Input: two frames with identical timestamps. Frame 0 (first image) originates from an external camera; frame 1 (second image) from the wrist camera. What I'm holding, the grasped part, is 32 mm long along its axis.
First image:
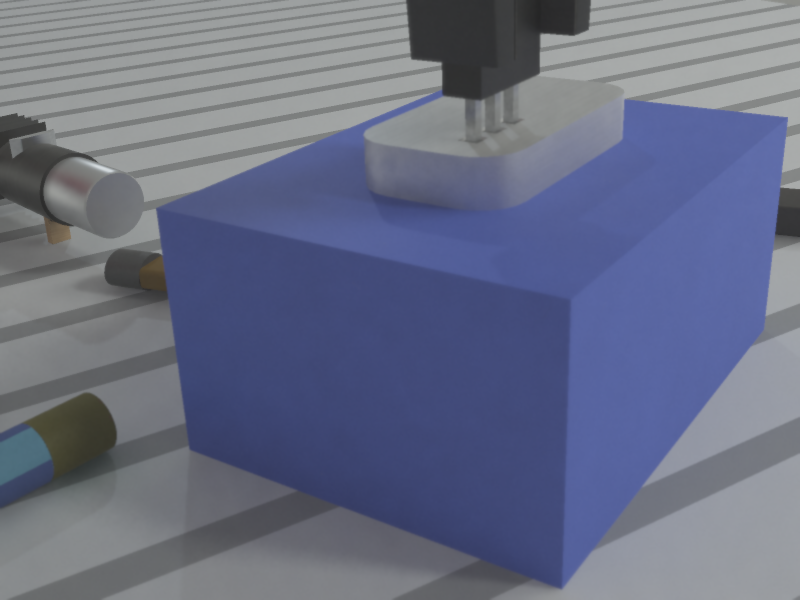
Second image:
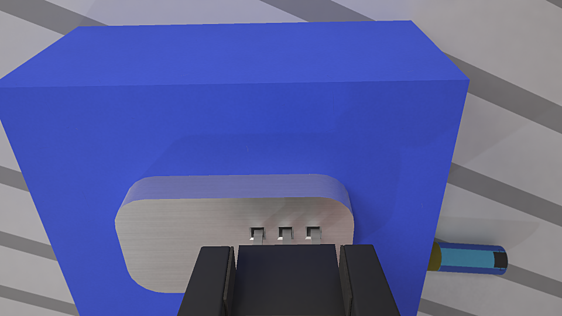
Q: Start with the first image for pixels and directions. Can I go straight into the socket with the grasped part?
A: Yes. It's lined up and straight, so slide it straight in.
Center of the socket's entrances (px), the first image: [492, 129]
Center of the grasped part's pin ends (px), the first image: [492, 129]
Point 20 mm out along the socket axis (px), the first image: [491, 33]
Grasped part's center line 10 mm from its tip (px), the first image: [492, 82]
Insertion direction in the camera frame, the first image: [0.04, 0.91, 0.41]
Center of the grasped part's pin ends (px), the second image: [286, 232]
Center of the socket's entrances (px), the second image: [285, 233]
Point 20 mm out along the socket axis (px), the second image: [286, 288]
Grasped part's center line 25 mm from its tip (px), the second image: [287, 304]
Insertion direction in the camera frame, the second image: [0.00, -0.53, 0.85]
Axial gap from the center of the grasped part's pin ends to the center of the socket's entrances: 0 mm
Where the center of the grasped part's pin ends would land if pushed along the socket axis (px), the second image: [286, 232]
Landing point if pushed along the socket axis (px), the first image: [492, 130]
